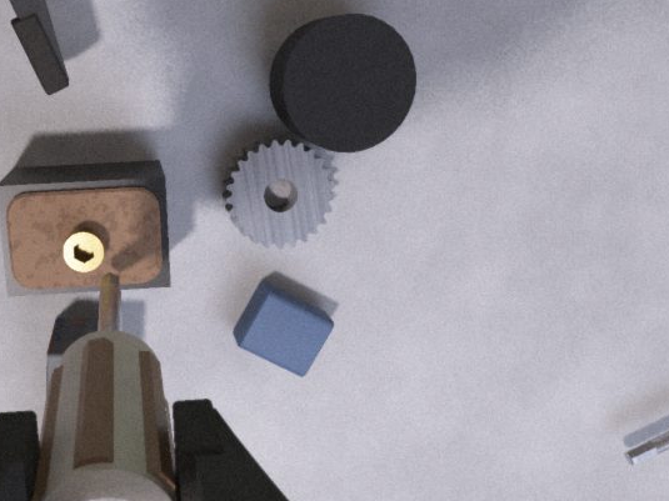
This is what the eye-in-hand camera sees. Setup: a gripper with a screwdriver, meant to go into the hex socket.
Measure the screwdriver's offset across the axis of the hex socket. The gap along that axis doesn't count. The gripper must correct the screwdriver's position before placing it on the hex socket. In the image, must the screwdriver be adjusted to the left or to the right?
To the left
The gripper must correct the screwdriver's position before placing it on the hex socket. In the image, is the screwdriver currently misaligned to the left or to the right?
To the right
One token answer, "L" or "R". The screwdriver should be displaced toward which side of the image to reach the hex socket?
L
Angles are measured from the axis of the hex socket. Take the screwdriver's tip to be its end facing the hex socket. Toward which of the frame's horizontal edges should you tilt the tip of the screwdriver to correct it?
Toward the bottom edge
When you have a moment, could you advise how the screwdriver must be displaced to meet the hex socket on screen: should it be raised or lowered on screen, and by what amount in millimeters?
Raised, 7.8 mm
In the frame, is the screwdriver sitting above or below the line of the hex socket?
Below
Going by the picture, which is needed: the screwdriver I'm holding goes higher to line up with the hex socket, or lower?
higher
